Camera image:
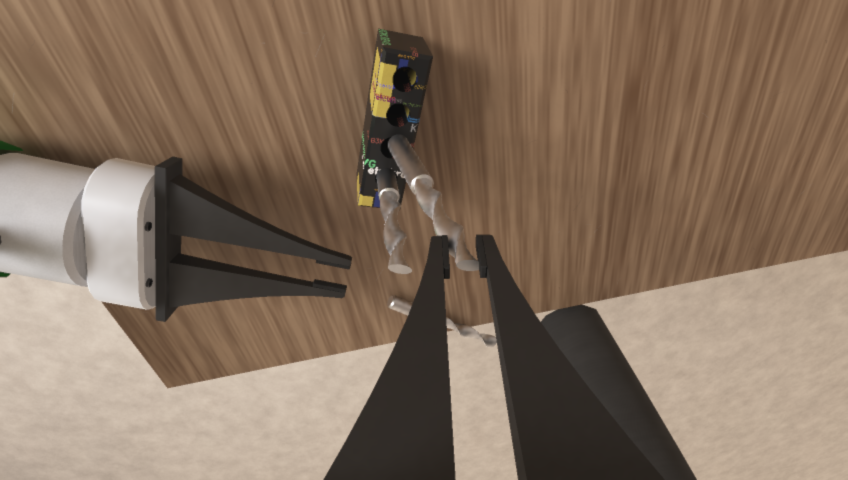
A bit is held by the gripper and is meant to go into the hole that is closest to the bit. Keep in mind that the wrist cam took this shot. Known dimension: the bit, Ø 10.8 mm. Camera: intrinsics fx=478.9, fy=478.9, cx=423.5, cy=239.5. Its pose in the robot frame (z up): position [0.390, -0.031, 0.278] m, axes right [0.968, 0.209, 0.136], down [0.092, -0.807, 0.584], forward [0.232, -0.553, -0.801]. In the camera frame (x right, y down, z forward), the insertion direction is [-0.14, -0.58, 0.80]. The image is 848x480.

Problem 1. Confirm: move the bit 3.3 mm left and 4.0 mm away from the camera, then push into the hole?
No. Tilt the bit's rear end 8° left, pivoting on its leading end. Then make that move, and guide it straight in.
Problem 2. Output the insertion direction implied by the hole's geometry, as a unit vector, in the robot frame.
[0.00, 0.00, -1.00]
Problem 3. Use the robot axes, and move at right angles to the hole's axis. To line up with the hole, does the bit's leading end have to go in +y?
no
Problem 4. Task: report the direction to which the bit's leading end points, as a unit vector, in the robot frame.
[-0.14, -0.04, -0.99]
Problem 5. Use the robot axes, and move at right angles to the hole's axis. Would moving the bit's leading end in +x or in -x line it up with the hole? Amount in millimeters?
-x, 1.7 mm
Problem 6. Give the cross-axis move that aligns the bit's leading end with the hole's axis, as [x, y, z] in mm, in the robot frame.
[-1.7, -4.9, 0.0]
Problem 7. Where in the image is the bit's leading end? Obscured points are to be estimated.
(397, 143)
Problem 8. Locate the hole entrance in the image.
(392, 147)
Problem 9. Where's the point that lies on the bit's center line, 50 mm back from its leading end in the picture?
(424, 188)
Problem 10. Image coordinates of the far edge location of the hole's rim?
(394, 158)
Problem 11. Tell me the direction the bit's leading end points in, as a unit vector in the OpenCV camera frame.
[-0.28, -0.56, 0.78]
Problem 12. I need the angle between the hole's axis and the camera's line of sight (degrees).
25°
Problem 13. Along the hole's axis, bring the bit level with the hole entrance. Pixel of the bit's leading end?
(396, 140)
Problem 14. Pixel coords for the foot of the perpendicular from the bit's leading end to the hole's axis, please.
(392, 151)
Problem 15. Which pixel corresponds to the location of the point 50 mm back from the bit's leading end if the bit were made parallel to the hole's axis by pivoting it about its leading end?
(407, 190)
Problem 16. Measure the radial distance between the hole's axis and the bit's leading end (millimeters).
5.2 mm
